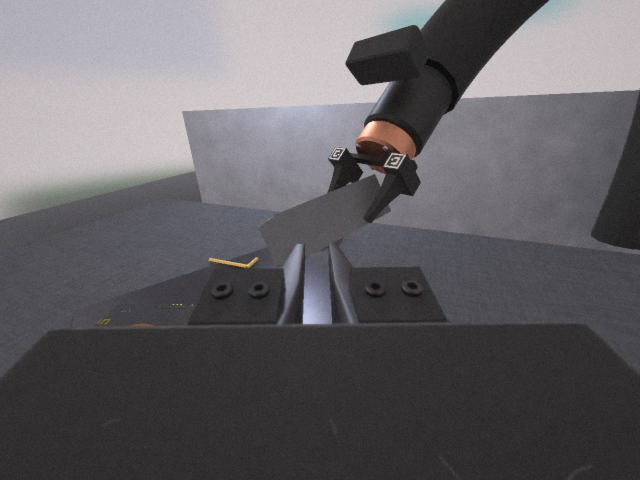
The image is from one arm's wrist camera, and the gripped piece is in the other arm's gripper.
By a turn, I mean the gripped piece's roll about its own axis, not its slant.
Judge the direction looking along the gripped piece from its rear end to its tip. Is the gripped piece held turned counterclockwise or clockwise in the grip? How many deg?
clockwise, 30 deg
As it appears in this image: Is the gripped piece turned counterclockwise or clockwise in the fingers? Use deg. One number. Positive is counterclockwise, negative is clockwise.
30
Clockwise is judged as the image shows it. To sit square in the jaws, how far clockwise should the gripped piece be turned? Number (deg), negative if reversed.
30
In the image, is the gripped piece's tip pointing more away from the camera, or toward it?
toward
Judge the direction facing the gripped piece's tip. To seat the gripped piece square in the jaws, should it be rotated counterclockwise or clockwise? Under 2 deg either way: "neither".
clockwise
